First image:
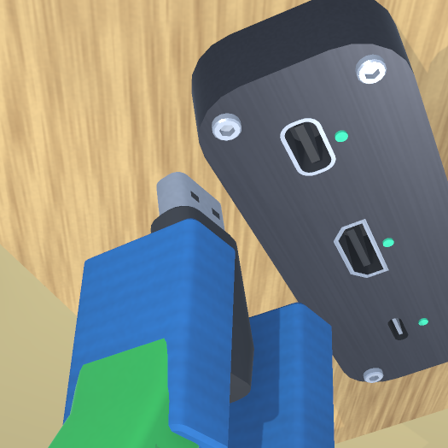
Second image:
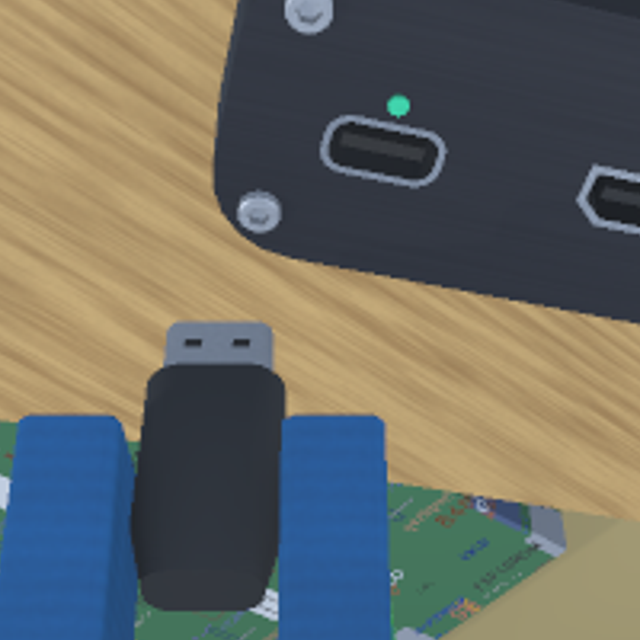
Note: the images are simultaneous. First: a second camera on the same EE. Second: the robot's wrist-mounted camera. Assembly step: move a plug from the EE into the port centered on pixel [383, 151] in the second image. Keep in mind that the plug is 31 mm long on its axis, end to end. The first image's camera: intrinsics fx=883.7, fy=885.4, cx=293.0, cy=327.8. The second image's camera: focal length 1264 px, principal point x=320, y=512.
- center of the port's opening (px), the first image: x=308, y=147
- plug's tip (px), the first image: x=189, y=195
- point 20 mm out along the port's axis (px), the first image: x=332, y=247
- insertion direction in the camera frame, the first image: [-0.16, -0.81, 0.56]
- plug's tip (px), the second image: x=220, y=338
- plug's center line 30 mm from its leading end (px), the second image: x=202, y=585
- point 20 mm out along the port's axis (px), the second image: x=390, y=287
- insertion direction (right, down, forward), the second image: [0.00, -0.77, 0.64]
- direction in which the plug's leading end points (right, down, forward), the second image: [0.00, -0.77, 0.64]
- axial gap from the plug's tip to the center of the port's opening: 13 mm
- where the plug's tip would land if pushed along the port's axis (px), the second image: x=226, y=253
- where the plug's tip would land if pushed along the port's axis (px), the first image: x=180, y=130
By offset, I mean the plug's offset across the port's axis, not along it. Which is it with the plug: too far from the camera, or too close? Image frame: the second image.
Too far from the camera, 13 mm.
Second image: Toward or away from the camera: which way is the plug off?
Away from the camera
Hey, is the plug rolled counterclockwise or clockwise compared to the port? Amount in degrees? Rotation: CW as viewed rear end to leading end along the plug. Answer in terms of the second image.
counterclockwise, 13.4°
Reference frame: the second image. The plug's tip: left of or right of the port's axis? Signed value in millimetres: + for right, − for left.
-16
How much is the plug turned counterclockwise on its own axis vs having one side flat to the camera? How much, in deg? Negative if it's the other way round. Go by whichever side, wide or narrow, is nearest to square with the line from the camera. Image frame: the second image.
6.6
